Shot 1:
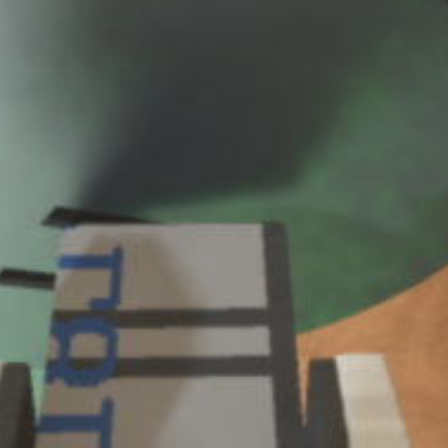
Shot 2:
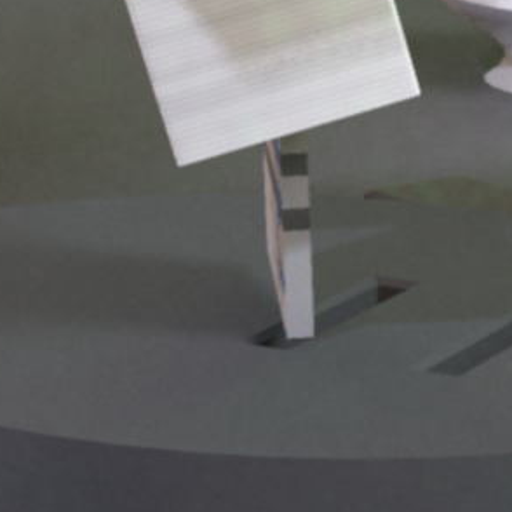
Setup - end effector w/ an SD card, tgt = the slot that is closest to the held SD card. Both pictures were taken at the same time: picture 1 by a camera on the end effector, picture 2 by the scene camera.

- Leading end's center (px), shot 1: [174, 228]
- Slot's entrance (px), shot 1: [156, 232]
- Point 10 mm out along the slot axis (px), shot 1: [164, 326]
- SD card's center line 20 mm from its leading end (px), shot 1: [171, 435]
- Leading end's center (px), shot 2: [288, 287]
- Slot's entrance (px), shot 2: [332, 311]
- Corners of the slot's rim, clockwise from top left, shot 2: [247, 342], [377, 277], [412, 282], [284, 347]
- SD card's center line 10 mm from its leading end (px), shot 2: [284, 171]
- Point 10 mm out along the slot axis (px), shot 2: [337, 191]
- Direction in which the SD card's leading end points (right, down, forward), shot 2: [0.03, 0.95, 0.31]
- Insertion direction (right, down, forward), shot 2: [-0.03, 0.98, 0.20]
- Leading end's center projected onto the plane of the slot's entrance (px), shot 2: [288, 305]
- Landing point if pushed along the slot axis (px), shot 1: [173, 215]

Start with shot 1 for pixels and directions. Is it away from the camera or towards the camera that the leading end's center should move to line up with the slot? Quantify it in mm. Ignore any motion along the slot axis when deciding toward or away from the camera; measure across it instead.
Away, 3 mm

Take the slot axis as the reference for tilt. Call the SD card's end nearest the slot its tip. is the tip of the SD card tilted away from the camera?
yes

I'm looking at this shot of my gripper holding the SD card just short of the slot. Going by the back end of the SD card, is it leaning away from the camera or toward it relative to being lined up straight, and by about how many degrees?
Toward the camera, 4°

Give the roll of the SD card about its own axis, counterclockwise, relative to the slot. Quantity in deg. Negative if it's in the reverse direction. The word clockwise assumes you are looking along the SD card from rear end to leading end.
30

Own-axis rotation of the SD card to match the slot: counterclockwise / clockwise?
Clockwise

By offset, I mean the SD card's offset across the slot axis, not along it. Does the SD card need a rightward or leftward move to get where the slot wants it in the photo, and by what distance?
Leftward, 2 mm

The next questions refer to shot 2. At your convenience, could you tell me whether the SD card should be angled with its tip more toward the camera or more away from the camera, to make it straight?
Toward

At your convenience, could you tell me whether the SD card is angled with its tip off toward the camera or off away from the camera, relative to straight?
Away
